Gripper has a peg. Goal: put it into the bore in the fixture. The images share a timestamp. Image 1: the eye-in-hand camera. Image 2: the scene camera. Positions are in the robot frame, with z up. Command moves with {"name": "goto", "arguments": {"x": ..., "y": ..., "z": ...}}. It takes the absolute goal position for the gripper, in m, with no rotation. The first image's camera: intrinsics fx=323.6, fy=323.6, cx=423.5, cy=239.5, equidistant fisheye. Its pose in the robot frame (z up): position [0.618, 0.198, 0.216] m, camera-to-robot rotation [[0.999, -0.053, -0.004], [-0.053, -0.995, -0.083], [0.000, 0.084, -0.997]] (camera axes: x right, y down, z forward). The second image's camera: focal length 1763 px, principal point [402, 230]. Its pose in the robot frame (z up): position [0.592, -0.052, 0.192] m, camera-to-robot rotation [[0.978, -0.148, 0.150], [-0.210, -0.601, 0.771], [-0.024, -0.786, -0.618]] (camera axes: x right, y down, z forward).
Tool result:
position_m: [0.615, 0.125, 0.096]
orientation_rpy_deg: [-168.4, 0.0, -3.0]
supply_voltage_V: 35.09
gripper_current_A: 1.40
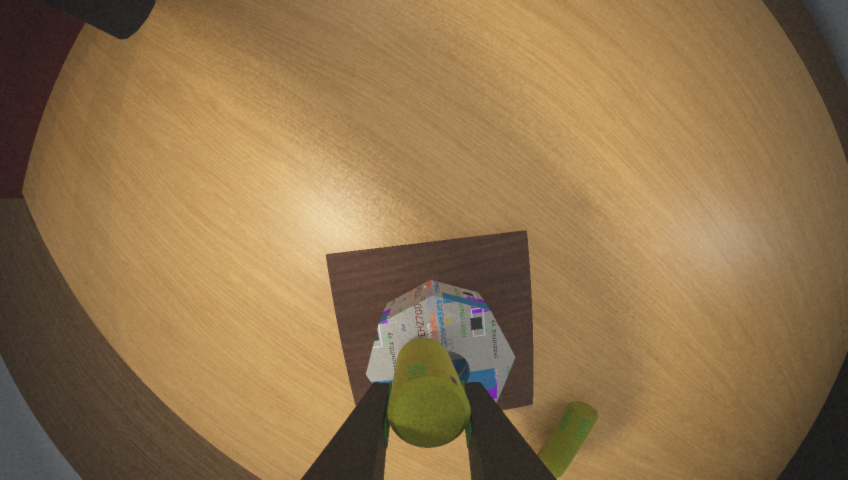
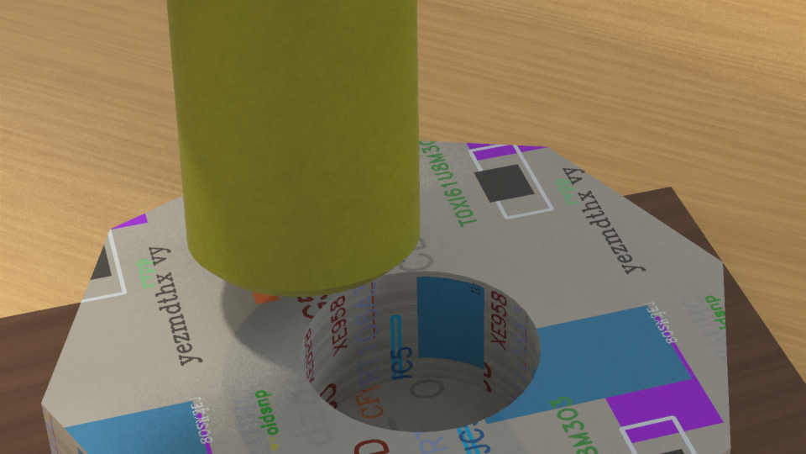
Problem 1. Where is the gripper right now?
[0.615, 0.125, 0.096]
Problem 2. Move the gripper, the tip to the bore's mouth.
{"name": "goto", "arguments": {"x": 0.627, "y": 0.113, "z": 0.088}}
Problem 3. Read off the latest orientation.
[-168.4, 0.0, -3.0]
